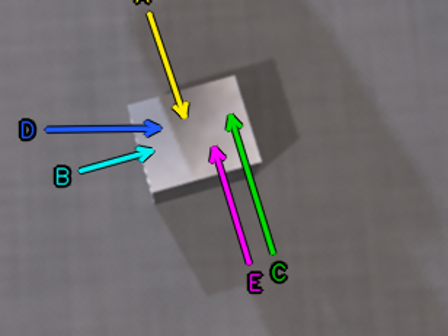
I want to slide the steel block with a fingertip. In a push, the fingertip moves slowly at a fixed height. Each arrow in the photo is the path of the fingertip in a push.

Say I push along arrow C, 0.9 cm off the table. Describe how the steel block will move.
It slides, and turns counterclockwise by about 50° (seen from above).
